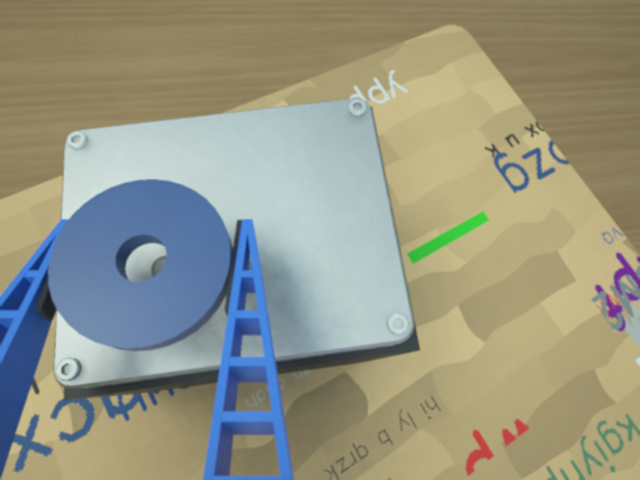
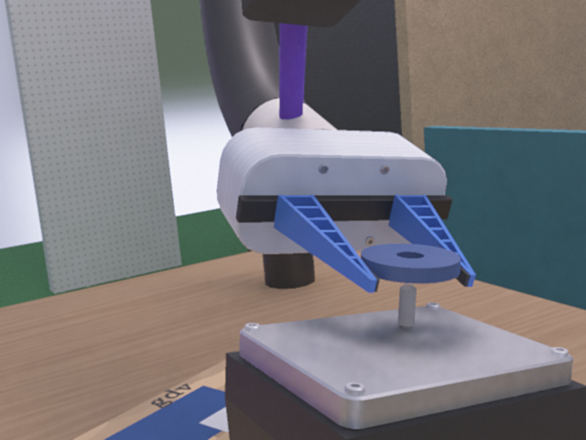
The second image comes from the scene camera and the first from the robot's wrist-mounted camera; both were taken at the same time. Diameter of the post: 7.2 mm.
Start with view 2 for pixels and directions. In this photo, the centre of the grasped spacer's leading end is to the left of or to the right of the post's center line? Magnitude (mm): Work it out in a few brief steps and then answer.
Leading end at [409, 269], post at [408, 284]
Gap along the axis ≈ 6.4 mm
Pushed straight on, it lands at [408, 284]
Its miss has a component of 0.2 px to the right
Scale that way ≈ 2.34 px/mm
Offset = 0.2 / 2.34 = 0.1 mm
Final answer: Right, 0.1 mm

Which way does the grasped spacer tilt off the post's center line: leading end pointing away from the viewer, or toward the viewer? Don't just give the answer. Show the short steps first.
If it were straight, the grasped spacer would be seen about 79° from end-on
It's seen about 75° from end-on
Its rear end leans 79 - 75 = 4° toward the viewer, so its leading end points away from the viewer
Final answer: Away

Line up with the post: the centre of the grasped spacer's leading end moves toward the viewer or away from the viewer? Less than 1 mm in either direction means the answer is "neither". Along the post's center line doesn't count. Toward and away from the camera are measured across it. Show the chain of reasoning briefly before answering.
View 2: leading end at [409, 269], post at [408, 284]
View 1: leading end at [149, 265], post at [162, 267]
Let g be the gap along the axis, d the offset away from view 2's camera, and s the offset to the right in view 2
s ≈ 0.1 mm
In view 2 it looks 6.5 mm out along the axis: 0.98 g + 0.21 d = 6.5
In view 1 it looks 1.4 mm across the axis (down is positive): 1.0 d + 0.03 s = 1.4
Solving: g = 6.3 mm, d = 1.4 mm
Final answer: Toward

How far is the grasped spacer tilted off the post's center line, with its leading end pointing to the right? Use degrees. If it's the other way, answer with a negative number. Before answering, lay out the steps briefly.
Leading end at [409, 269]
10 mm back along its center line: [410, 247]
If it were straight, that would be at [410, 247]
The difference has a component of 0.2 px to the left
At about 2.35 px/mm, that's 0.2 / 2.35 = 0.1 mm
Its rear end leans asin(0.1 / 10) = 1° that way, so its leading end points to the right
Final answer: +1
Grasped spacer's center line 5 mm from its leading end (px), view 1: [143, 259]
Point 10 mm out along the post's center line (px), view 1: [148, 257]
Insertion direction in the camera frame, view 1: [0.00, 0.30, 0.95]
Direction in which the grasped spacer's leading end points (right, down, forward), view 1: [-0.04, 0.35, 0.94]
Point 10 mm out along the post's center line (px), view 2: [409, 262]
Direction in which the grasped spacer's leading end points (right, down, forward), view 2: [-0.02, 0.98, 0.19]
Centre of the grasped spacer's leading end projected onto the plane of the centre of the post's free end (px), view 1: [158, 271]

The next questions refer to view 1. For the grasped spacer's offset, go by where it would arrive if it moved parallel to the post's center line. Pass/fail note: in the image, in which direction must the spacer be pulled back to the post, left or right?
Right

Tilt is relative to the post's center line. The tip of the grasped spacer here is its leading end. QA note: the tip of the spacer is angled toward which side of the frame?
Left

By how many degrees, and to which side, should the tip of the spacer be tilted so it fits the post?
3° to the right
